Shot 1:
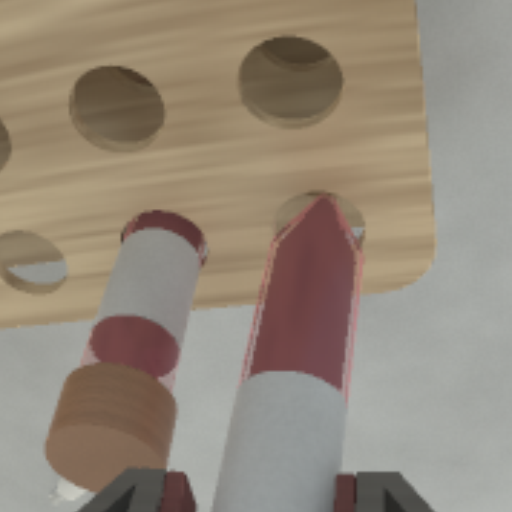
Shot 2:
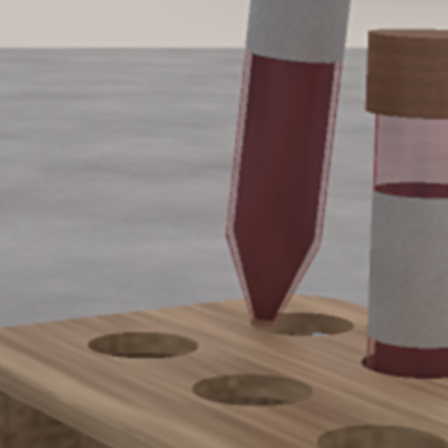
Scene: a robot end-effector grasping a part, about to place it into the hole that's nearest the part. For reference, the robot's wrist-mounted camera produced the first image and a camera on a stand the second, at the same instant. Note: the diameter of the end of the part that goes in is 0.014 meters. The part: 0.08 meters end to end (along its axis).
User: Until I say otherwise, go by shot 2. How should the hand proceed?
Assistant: Swing the part's back end 5° left and 2° away from the camera, pivoting on its leading end. Move the part 5.6 mm right and 1.5 mm away from the camera. Then guide it straight in.
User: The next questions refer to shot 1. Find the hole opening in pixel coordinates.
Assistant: [319, 229]
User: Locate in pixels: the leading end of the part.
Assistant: [325, 202]
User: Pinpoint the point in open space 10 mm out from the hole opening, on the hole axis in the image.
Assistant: [315, 269]
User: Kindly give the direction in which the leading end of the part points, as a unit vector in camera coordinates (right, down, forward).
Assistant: [0.06, -0.75, 0.66]
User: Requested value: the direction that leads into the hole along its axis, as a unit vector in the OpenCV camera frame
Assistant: [-0.01, -0.71, 0.70]
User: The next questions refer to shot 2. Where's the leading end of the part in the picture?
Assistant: [263, 323]
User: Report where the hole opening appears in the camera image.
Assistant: [302, 324]
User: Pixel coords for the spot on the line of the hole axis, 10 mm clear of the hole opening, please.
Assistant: [304, 257]
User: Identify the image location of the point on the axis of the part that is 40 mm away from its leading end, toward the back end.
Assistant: [294, 51]
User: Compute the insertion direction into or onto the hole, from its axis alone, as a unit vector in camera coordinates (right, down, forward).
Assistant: [-0.03, 0.98, 0.17]
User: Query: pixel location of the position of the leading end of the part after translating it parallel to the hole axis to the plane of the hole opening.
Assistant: [263, 325]
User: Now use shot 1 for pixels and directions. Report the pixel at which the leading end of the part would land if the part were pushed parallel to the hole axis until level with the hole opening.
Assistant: [325, 201]
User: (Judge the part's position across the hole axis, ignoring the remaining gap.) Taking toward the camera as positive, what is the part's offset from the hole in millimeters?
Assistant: 5.8 mm
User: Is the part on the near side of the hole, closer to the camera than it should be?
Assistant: Yes
